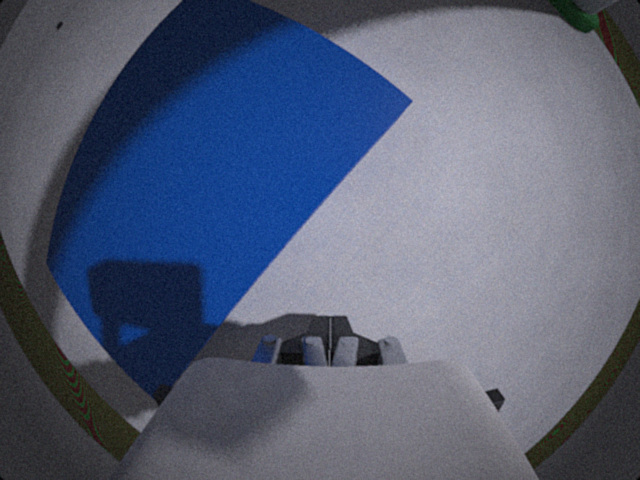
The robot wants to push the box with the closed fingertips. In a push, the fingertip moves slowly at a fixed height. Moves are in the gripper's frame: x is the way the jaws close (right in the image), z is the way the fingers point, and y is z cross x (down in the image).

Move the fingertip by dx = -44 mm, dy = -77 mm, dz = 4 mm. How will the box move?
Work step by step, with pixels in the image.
The push goes from (330, 327) to (226, 149).
In the image, it goes mostly up.
The center of mass is at (153, 200).
The push's line passes right of the center of mass.
Pushing up, right of the center of mass, turns it counterclockwise.
Answer: It slides, and turns counterclockwise by about 25° (seen from above).
